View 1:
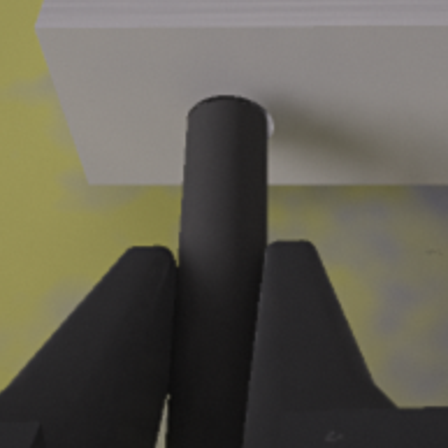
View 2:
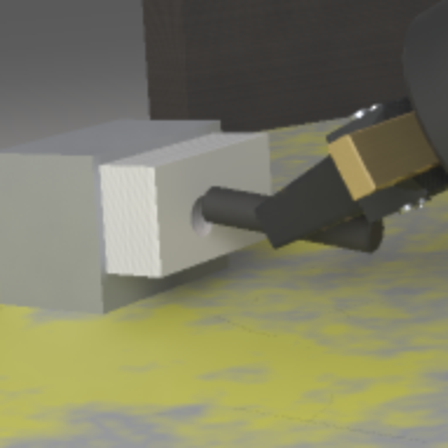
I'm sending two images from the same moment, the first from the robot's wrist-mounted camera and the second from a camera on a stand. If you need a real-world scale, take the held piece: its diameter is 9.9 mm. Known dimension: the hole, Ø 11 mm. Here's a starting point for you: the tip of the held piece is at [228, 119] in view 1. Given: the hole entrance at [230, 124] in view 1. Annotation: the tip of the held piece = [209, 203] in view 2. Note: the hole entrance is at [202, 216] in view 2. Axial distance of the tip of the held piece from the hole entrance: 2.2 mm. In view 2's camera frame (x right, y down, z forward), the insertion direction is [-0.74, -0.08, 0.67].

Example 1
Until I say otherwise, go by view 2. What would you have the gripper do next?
Tilt the held piece's back end 6.7 deg up in the image and 4.3 deg closer to the camera, pivoting on its leading end. Move the held piece 3 mm down in the image. Then slide it straight in.
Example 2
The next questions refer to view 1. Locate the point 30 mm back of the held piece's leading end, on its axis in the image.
[219, 357]
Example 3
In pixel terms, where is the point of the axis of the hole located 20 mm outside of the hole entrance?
[213, 258]
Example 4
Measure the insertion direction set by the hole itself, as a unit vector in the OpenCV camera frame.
[0.02, -0.73, 0.68]
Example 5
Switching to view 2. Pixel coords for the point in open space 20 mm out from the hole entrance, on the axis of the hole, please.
[267, 219]
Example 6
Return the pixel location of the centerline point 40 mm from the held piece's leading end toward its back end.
[346, 228]
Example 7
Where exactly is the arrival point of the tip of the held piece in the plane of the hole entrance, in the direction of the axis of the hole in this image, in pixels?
[202, 203]
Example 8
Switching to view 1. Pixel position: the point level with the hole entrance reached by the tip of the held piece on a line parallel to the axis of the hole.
[229, 106]
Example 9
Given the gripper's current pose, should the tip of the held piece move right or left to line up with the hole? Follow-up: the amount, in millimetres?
0 mm
